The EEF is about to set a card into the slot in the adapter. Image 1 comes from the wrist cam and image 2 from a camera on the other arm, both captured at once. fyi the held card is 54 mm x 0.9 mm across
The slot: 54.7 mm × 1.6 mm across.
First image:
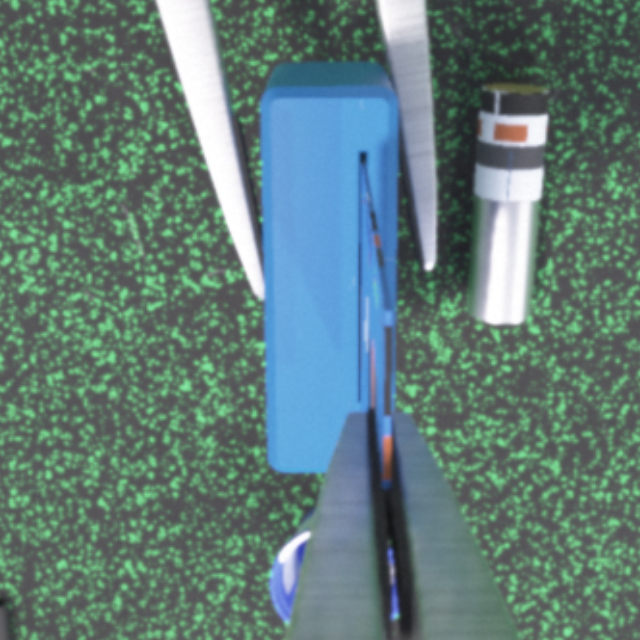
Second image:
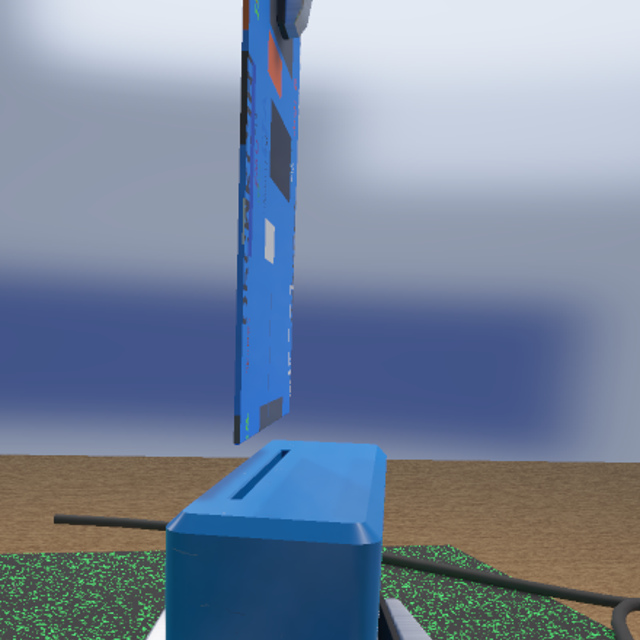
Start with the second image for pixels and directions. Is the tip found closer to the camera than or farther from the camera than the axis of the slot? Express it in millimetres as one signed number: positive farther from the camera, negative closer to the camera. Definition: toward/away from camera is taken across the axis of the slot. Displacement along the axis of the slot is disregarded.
0
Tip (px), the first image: (363, 291)
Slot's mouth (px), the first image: (362, 280)
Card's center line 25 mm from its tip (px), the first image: (367, 337)
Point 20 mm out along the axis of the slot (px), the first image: (366, 313)
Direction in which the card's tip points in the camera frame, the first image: [0.00, -0.26, 0.97]
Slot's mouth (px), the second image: (264, 469)
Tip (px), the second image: (266, 425)
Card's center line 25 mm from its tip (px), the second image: (270, 276)
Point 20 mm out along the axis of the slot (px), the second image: (267, 353)
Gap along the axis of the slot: 8 mm
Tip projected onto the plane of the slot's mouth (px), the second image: (265, 469)
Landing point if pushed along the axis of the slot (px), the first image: (361, 279)
